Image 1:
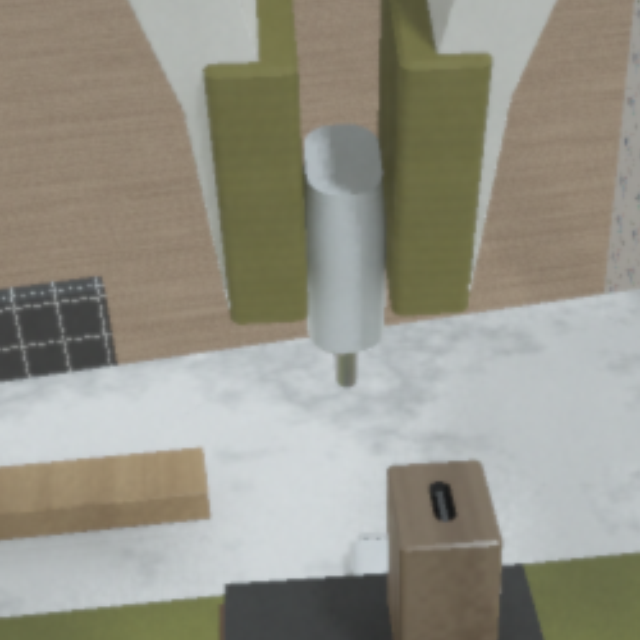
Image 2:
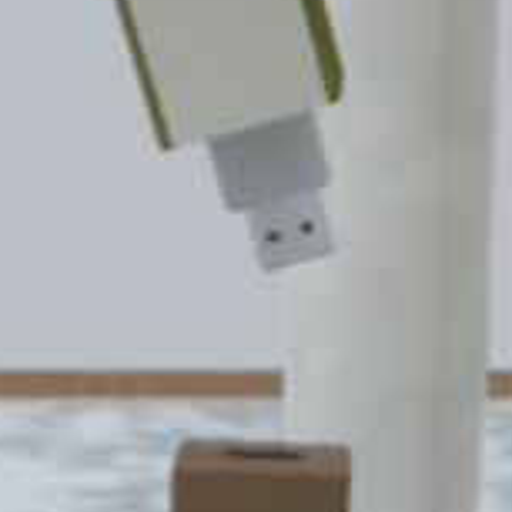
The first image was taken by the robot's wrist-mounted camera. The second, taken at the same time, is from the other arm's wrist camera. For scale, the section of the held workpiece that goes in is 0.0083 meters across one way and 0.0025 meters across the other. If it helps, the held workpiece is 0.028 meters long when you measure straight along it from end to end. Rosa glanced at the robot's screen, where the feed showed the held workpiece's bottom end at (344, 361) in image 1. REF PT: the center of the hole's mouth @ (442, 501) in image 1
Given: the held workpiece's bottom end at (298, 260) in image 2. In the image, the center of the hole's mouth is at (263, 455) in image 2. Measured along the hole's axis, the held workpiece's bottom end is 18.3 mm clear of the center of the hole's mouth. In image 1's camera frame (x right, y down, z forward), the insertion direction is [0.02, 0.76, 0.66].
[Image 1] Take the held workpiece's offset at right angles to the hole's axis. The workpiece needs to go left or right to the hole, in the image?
Right
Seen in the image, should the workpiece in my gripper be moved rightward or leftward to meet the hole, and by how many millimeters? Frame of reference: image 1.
Rightward, 11.4 mm
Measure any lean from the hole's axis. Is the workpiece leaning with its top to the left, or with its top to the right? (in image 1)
Top to the right
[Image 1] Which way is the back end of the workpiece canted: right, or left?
It's canted right.
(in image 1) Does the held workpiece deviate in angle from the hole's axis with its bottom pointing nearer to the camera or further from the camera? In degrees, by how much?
18° further
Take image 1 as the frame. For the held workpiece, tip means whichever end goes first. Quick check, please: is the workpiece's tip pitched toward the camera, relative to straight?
No
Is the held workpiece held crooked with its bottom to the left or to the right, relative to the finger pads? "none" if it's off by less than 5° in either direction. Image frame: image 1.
none
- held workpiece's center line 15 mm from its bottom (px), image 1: (343, 261)
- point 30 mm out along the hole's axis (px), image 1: (446, 270)
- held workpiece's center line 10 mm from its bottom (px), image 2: (272, 167)
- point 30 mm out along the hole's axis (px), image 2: (272, 159)
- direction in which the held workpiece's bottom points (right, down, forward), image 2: [0.28, 0.91, 0.30]
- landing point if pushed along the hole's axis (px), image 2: (293, 430)
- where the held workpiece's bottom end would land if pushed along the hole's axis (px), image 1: (349, 494)
